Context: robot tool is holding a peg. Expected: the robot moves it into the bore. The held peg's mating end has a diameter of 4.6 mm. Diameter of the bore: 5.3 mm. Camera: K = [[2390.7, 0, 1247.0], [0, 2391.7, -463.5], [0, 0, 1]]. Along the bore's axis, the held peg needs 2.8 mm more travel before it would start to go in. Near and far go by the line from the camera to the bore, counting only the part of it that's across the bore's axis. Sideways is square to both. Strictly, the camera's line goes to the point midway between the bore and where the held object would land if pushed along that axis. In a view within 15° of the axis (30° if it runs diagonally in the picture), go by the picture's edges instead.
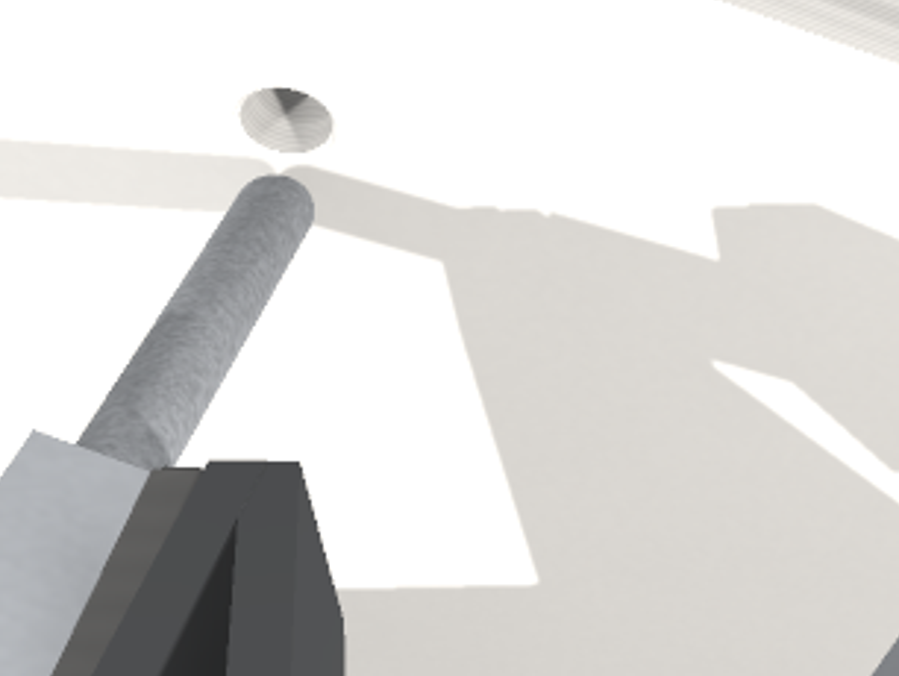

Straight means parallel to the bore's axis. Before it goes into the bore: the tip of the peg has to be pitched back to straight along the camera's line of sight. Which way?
Toward the lens
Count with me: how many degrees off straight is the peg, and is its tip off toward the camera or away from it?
21 degrees, away from the camera.
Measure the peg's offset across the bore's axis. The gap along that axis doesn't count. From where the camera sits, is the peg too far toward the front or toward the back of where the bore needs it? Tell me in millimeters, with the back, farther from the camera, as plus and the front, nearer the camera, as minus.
+3.9 mm
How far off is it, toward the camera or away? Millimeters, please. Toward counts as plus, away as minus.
-3.9 mm
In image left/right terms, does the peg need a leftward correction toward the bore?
Yes
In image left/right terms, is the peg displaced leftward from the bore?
No
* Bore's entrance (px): [284, 125]
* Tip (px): [274, 211]
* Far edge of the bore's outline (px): [271, 155]
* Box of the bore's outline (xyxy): [238, 92, 330, 158]
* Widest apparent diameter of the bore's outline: 93 px
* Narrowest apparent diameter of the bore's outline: 64 px
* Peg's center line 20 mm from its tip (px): [169, 383]
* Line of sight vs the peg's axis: 28°
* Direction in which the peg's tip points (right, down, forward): [-0.13, -0.16, 0.98]
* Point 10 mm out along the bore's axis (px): [230, 253]
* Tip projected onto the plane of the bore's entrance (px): [288, 175]
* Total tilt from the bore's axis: 21°
